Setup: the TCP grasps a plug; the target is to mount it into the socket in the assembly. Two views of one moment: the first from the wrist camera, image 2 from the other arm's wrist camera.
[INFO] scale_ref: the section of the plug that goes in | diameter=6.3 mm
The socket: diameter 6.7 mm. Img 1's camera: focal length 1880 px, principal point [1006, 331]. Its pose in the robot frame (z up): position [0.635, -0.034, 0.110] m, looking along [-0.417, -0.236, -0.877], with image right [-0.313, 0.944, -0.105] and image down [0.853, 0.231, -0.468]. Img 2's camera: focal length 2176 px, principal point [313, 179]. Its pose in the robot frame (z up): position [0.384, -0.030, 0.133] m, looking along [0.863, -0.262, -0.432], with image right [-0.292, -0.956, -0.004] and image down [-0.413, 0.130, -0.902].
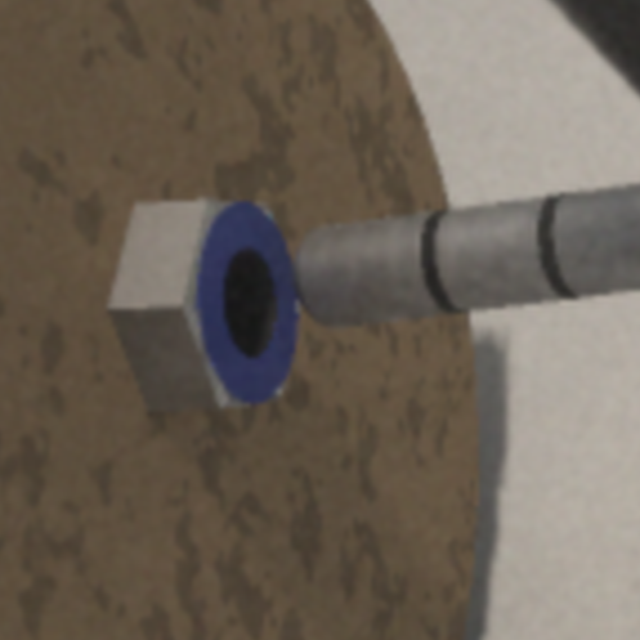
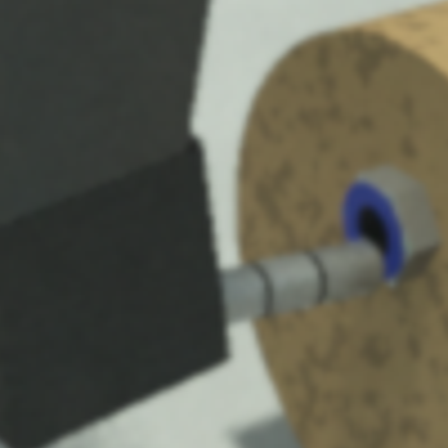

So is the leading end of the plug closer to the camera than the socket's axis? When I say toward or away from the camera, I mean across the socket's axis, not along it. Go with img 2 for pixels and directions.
yes
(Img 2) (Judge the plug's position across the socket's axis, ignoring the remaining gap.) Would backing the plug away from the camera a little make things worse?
No
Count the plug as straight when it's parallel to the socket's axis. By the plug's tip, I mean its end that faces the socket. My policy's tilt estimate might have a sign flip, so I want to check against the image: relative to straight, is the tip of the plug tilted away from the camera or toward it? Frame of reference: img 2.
The tip is tilted away from the camera.
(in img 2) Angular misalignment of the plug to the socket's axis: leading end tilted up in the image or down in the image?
down
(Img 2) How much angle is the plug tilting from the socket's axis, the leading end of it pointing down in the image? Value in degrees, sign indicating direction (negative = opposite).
6
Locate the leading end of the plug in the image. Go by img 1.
[313, 280]
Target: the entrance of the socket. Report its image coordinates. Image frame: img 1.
[250, 302]
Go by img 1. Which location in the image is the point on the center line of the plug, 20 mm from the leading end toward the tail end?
[615, 239]
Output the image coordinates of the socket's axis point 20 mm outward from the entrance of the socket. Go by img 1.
[575, 285]
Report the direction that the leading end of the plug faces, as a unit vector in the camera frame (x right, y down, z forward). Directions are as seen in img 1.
[-0.97, 0.11, 0.19]
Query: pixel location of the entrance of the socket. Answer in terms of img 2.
[373, 231]
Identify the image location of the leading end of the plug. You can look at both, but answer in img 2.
[372, 265]
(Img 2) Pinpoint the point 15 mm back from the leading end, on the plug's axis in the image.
[268, 288]
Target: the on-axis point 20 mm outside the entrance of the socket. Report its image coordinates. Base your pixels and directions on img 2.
[231, 278]
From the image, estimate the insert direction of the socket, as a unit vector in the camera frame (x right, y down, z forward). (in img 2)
[0.82, -0.25, 0.52]
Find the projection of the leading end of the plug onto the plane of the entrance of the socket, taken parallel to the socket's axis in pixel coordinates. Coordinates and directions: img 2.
[387, 260]
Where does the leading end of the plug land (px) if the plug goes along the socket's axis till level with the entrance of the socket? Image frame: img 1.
[279, 281]
